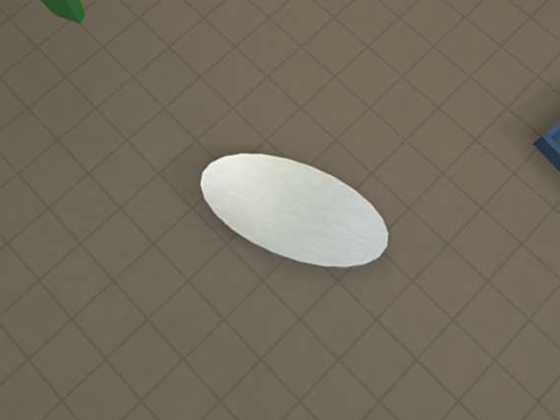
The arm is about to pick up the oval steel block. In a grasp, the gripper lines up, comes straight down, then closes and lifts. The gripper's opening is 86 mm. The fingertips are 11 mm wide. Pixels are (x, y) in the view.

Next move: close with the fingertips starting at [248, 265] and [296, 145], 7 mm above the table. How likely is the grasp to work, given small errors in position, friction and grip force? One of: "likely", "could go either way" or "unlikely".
likely
